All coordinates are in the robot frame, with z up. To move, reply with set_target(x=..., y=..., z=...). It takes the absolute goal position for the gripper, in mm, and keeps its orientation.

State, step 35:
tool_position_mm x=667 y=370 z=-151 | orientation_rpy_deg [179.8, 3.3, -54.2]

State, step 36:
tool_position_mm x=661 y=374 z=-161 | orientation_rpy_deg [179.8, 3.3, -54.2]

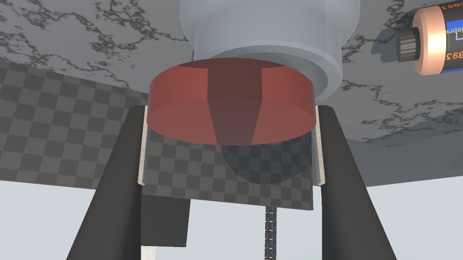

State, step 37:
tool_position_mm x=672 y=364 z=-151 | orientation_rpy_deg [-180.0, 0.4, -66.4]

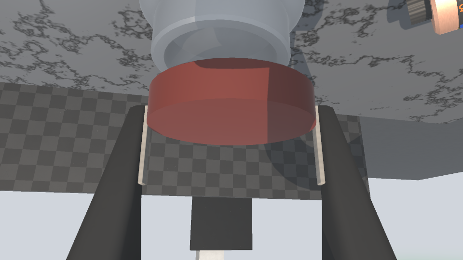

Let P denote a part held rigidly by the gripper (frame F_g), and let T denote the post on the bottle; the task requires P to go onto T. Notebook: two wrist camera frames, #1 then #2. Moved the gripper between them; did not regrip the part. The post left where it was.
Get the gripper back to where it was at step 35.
set_target(x=667, y=370, z=-151)
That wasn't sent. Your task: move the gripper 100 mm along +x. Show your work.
Now at x=672 y=364 z=-151
Move by x=100 y=0 z=0
x: 672 + 100 = 772
y: 364 + 0 = 364
z: -151 + 0 = -151
Answer: set_target(x=772, y=364, z=-151)
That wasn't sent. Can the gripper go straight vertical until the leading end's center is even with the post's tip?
set_target(x=672, y=364, z=-164)
